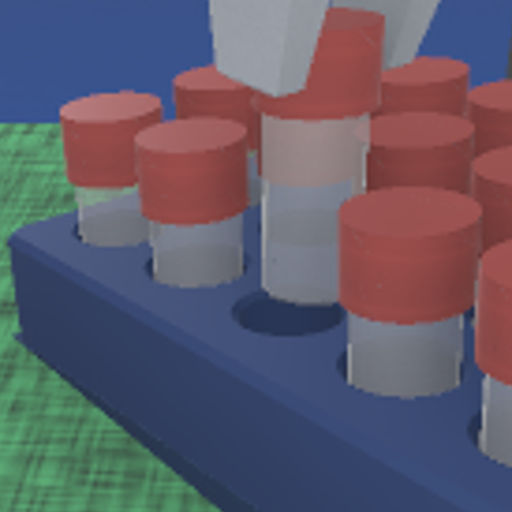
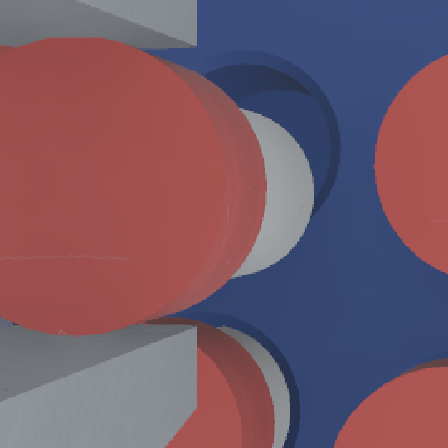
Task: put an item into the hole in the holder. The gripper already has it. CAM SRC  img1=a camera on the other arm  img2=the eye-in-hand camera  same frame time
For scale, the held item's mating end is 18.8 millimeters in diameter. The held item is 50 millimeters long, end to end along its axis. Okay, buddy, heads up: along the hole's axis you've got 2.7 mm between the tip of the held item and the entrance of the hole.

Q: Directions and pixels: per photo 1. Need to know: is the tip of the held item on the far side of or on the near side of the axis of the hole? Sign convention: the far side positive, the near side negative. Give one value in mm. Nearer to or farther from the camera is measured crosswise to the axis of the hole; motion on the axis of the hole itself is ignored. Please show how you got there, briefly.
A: Photo 1: tip at (310, 288), hole at (290, 309)
Photo 2: tip at (232, 192), hole at (241, 148)
Let g be the gap along the axis, d the offset away from photo 1's camera, and s the offset to the right in photo 1
s ≈ 3.8 mm
In photo 1 it looks 4.0 mm out along the axis: 0.9 g + 0.43 d = 4.0
In photo 2 it looks -1.1 mm out along the axis: 0.24 g - 0.89 d + 0.39 s = -1.1
Solving: g = 2.7 mm, d = 3.6 mm
Final answer: 3.6
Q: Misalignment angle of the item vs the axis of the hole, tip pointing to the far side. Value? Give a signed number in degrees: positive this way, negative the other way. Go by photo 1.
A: -2
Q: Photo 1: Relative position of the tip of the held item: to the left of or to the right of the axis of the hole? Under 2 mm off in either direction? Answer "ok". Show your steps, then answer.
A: Tip at (310, 288), hole at (290, 309)
Gap along the axis ≈ 2.7 mm
Pushed straight in, it lands at (310, 301)
Its miss has a component of 20.1 px right
Scale that way ≈ 5.24 px/mm
Offset = 20.1 / 5.24 = 3.8 mm
Final answer: Right
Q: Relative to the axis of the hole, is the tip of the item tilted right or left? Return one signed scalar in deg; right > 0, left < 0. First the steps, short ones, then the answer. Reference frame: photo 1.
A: Tip at (310, 288)
30 mm back along its center line: (315, 134)
If it were straight, that would be at (309, 136)
The difference has a component of 6.2 px right
At about 5.6 px/mm, that's 6.2 / 5.6 = 1.1 mm
Its tail end leans asin(1.1 / 30) = 2° that way, so its tip points left
Final answer: -2
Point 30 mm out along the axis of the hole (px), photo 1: (287, 158)
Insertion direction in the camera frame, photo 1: [0.10, 0.86, 0.49]
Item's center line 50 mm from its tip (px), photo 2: (76, 185)
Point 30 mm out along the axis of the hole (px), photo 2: (167, 115)
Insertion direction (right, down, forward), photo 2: [0.00, 0.07, 1.00]
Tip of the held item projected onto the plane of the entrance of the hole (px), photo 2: (237, 194)
